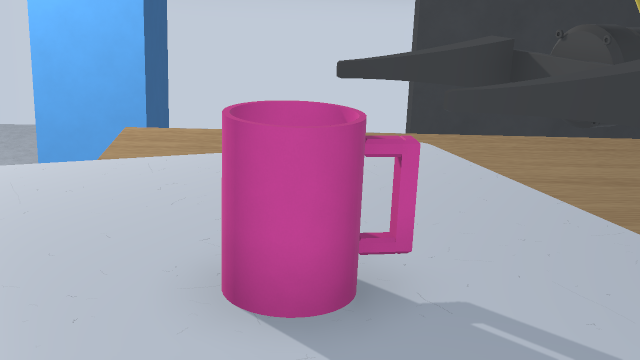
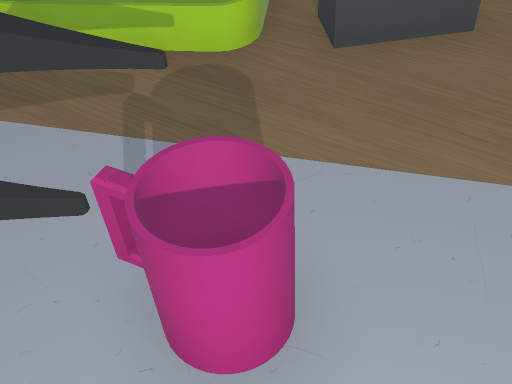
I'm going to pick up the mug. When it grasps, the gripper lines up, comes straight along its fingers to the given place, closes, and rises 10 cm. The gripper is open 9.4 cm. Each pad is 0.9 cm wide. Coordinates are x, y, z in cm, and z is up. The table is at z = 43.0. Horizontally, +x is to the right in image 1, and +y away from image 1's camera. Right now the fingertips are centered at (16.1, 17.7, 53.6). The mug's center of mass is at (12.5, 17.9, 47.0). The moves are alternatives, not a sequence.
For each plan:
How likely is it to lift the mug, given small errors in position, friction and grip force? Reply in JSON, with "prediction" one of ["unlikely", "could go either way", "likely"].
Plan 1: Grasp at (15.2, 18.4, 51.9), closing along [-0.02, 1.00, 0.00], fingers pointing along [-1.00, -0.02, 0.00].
{"prediction": "unlikely"}
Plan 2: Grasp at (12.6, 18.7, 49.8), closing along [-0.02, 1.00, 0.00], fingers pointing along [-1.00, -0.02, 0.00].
{"prediction": "likely"}
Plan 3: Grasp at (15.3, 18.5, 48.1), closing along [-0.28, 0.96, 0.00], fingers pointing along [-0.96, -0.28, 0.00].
{"prediction": "likely"}
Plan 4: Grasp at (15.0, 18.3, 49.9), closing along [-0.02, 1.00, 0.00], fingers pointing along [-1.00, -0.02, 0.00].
{"prediction": "likely"}
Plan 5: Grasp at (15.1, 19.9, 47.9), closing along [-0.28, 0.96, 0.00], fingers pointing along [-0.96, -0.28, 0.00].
{"prediction": "likely"}
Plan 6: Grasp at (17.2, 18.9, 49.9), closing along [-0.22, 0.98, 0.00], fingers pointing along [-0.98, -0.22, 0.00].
{"prediction": "likely"}
